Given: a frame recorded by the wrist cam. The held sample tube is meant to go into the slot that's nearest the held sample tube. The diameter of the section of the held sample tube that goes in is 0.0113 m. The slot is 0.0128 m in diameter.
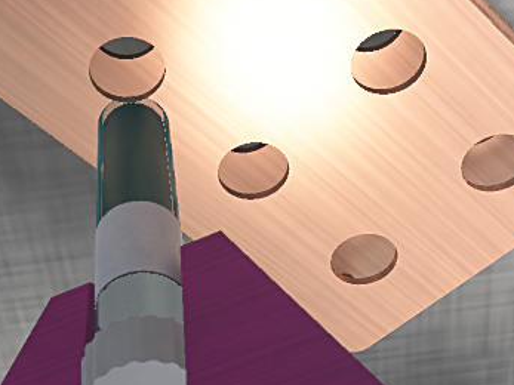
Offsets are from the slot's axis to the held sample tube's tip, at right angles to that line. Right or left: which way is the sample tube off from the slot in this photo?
It's off to the right.
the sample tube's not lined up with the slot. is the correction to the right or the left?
to the left
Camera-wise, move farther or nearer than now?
Nearer
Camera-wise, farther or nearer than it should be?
Farther
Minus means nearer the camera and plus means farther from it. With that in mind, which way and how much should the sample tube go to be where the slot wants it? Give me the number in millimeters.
-2 mm
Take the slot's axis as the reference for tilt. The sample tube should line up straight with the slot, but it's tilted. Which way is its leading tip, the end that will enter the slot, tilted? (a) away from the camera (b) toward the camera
a
